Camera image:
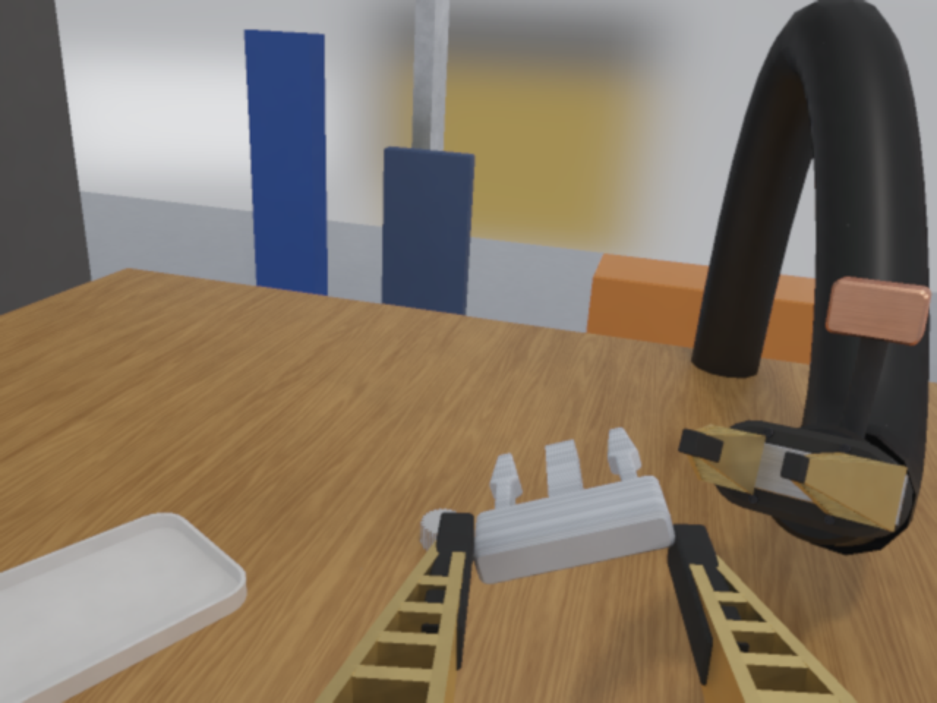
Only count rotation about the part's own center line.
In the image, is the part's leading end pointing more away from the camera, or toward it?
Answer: away
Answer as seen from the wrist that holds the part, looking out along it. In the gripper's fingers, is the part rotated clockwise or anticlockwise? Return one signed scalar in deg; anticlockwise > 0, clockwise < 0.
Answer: 17
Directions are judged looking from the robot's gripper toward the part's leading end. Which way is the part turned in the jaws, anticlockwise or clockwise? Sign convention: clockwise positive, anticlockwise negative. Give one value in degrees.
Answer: -17
